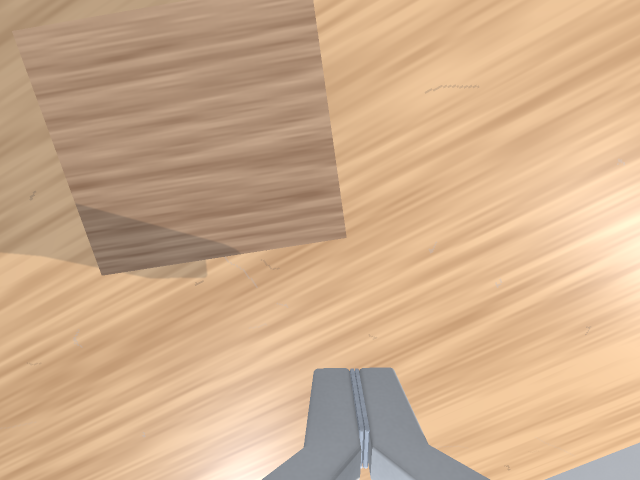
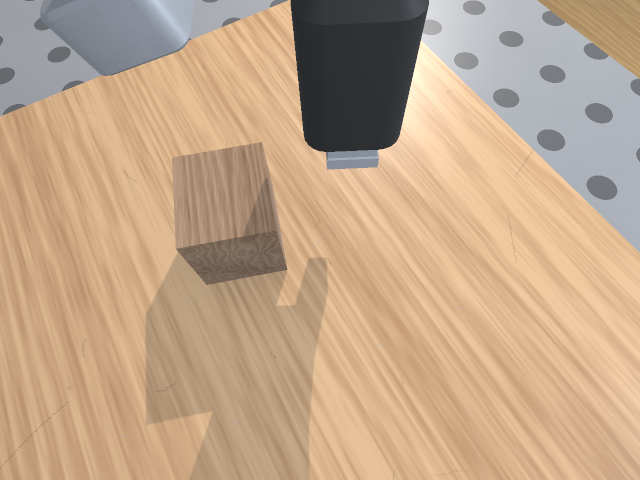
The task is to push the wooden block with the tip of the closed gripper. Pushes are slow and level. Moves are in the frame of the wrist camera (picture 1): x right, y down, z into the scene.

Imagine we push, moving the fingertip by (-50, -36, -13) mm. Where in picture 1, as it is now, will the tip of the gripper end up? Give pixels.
(126, 242)

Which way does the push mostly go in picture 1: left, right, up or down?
left

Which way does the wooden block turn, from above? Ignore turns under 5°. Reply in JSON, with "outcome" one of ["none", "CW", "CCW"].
{"outcome": "CW"}
